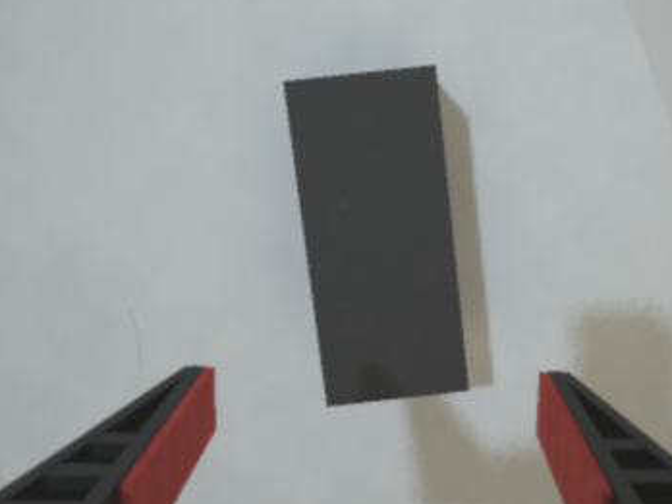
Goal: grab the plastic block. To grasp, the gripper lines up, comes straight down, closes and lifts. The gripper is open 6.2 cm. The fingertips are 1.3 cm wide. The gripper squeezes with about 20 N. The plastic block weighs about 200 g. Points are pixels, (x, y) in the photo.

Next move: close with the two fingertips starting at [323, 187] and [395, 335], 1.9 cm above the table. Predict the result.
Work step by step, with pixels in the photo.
Way in: a finger hits the plastic block at [411, 357].
Answer: A finger hits the plastic block on the way in.
